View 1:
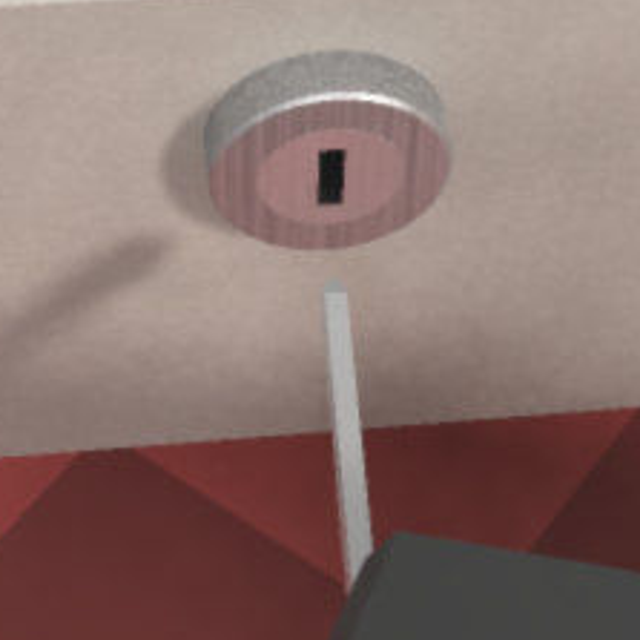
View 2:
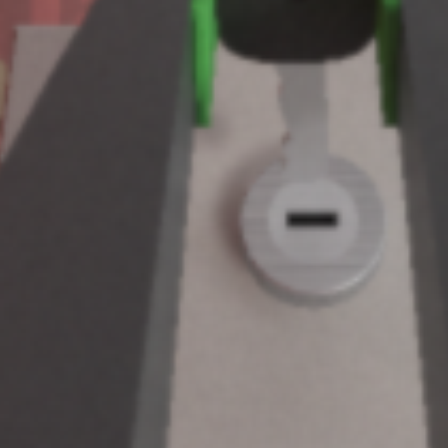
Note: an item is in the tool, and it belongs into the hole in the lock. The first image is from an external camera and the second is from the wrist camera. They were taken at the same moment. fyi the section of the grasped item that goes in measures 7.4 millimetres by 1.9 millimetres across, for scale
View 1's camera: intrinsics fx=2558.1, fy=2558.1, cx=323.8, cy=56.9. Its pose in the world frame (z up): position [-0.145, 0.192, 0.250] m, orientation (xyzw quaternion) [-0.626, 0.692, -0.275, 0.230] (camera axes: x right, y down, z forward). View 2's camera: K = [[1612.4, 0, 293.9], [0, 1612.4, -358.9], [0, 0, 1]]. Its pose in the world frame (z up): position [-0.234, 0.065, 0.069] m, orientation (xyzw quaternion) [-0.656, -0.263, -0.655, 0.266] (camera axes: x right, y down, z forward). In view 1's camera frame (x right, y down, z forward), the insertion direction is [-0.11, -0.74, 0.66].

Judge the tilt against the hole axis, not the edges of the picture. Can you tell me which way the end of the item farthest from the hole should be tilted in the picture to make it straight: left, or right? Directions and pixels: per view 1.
Right
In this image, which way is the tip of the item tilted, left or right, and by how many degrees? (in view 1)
Right, 2 degrees
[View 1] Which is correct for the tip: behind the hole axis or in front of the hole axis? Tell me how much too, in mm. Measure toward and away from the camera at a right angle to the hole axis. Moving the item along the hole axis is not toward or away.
behind, 1.2 mm
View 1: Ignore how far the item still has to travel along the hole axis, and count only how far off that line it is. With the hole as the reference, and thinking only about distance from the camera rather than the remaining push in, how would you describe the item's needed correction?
Closer to the camera
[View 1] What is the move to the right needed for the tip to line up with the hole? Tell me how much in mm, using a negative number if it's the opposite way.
+1.4
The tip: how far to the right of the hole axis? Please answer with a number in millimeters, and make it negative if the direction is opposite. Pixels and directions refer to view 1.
-1.4
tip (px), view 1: (331, 289)
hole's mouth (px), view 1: (331, 177)
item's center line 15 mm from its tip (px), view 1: (345, 435)
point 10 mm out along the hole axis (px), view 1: (343, 265)
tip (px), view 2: (304, 177)
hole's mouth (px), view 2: (313, 219)
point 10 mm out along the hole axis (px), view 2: (313, 189)
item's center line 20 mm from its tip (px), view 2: (300, 105)
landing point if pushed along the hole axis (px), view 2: (304, 211)
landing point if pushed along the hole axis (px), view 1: (317, 187)
